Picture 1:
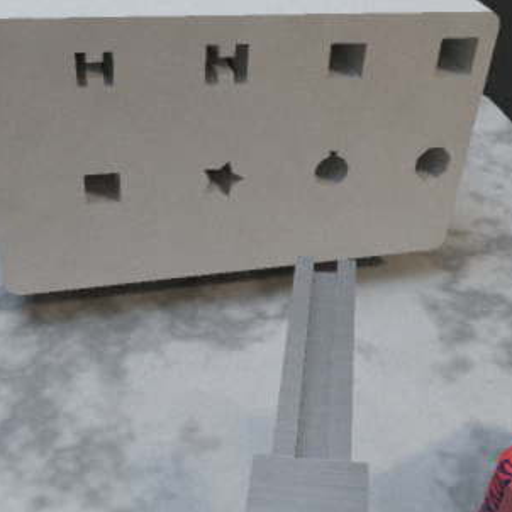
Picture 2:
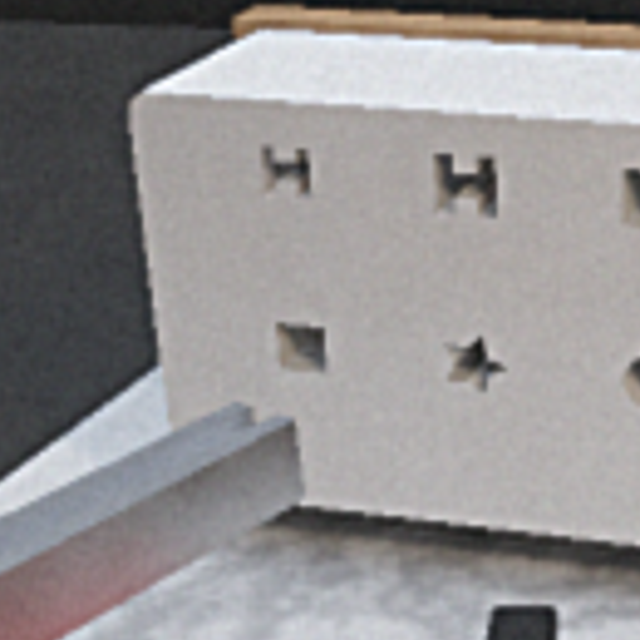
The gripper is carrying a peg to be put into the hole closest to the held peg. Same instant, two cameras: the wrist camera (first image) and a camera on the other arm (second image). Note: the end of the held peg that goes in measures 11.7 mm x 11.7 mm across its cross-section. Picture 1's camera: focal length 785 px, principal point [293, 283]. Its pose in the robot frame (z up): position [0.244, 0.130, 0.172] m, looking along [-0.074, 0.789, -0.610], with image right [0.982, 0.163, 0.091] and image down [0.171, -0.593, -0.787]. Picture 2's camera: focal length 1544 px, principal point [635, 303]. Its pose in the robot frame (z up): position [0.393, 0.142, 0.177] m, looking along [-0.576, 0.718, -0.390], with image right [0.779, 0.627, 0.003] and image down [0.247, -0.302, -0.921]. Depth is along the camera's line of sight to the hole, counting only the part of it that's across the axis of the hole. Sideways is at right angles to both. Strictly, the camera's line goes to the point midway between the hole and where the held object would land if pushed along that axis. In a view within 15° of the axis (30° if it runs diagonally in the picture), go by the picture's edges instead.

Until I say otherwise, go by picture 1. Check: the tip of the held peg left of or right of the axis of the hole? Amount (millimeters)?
left, 4.4 mm
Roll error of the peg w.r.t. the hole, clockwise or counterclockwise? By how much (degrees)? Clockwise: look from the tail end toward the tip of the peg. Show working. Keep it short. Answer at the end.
Across its tip, its midline runs from [295, 279] to [353, 283]
Matched to the hole, that would run from [295, 278] to [353, 285]
So it's rolled about 3° counterclockwise
Answer: counterclockwise, 3°
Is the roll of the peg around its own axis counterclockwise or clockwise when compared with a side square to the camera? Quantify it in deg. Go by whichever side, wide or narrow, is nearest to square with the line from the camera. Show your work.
Across its tip, its midline runs from [295, 279] to [353, 283]
Square to the camera, that would run from [295, 279] to [353, 283]
So it's rolled about 0°
Answer: 0°
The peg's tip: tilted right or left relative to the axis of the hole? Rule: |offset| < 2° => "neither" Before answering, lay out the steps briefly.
Tip at [324, 281]
50 mm back along its center line: [309, 481]
If it were straight, that would be at [429, 478]
The difference has a component of 104.8 px left
At about 6.56 px/mm, that's 104.8 / 6.56 = 16.0 mm
Its tail end leans asin(16.0 / 50) = 19° that way, so its tip points right
Answer: right
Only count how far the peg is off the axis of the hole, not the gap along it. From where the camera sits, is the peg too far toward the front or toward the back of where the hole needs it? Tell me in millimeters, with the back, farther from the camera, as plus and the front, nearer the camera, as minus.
+7.8 mm
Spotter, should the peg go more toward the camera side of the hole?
Yes
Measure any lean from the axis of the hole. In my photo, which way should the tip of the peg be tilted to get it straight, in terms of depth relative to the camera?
Toward the camera
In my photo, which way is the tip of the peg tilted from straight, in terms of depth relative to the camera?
Away from the camera
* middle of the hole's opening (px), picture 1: [226, 65]
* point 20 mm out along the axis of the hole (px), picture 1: [244, 97]
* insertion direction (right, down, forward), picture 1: [-0.29, -0.61, 0.74]
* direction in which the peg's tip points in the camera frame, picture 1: [0.08, -0.60, 0.79]
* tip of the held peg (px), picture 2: [270, 449]
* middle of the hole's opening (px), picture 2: [465, 186]
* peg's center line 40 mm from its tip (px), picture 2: [16, 584]
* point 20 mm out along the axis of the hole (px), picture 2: [429, 222]
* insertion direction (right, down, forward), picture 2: [0.21, -0.38, 0.90]
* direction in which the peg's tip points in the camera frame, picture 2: [0.56, -0.32, 0.77]
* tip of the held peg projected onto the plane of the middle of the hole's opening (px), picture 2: [467, 232]
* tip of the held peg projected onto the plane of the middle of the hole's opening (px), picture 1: [225, 96]
